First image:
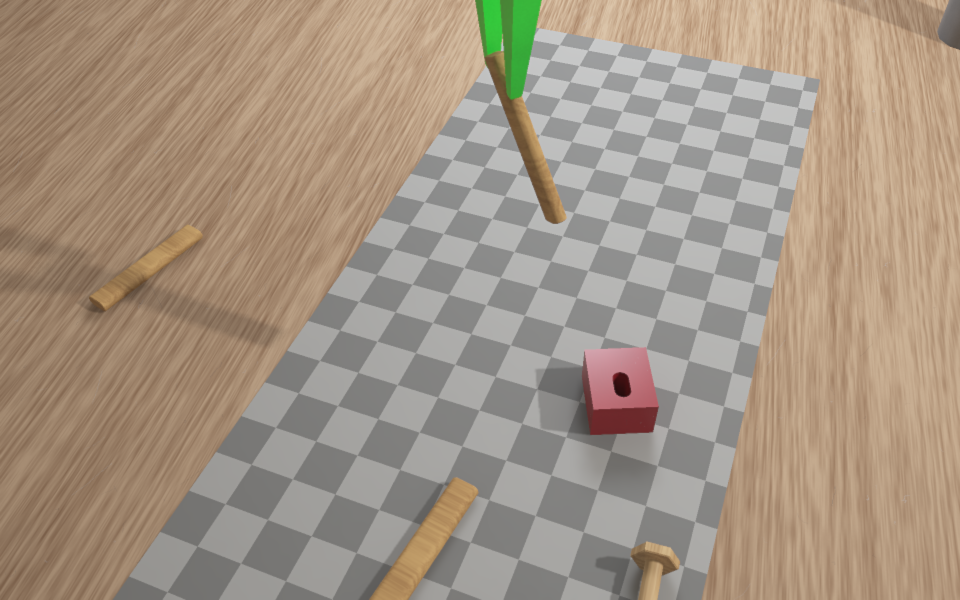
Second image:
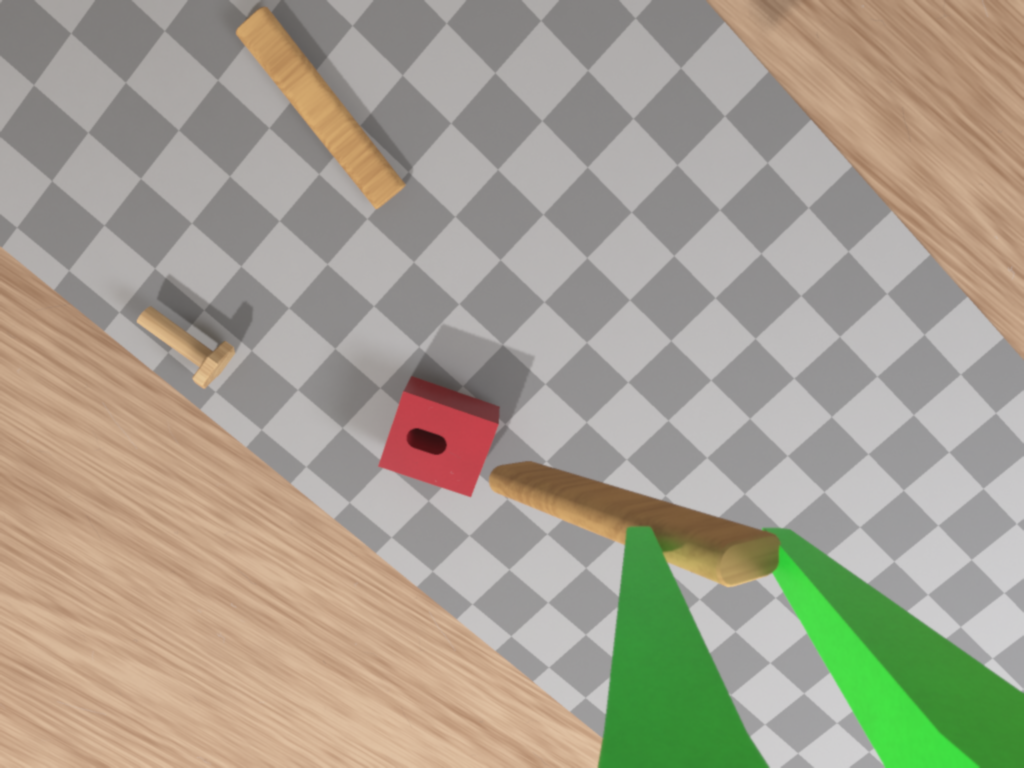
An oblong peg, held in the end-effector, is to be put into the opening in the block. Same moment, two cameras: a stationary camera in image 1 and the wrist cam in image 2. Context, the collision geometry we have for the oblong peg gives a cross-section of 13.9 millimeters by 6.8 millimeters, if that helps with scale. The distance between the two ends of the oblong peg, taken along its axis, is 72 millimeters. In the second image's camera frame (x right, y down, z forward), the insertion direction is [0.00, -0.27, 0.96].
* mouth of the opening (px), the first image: (621, 384)
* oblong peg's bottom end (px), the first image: (556, 219)
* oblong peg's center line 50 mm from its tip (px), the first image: (514, 107)
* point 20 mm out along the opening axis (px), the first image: (625, 358)
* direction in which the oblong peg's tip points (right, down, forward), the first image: [0.37, 0.86, 0.35]
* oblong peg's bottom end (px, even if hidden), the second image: (513, 476)
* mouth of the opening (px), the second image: (426, 441)
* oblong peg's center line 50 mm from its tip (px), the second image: (653, 525)
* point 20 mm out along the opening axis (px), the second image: (419, 462)
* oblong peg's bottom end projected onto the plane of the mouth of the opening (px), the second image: (513, 378)
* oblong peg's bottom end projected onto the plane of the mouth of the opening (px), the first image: (548, 352)

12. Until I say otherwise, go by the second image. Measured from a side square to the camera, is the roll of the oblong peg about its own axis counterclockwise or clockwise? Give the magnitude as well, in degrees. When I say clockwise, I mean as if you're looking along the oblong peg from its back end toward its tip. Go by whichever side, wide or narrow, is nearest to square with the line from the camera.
counterclockwise, 25°

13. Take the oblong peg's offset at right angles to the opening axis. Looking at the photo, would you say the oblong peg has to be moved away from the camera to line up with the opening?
Yes

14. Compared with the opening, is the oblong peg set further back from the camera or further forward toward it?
Further forward

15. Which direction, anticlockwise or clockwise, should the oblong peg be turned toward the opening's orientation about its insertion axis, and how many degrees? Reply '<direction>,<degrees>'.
clockwise,19

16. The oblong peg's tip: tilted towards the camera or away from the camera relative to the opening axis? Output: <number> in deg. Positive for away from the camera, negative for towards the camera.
17

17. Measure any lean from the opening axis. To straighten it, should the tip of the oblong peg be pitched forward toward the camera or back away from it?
The tip should be pitched forward toward the camera.

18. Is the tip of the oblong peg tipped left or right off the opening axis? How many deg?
left, 27°

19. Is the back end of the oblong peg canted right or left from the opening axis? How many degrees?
right, 27°

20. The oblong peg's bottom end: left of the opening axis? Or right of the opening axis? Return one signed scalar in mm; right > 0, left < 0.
26.4

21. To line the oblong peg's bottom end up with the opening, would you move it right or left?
left

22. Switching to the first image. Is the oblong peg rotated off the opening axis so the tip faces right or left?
right
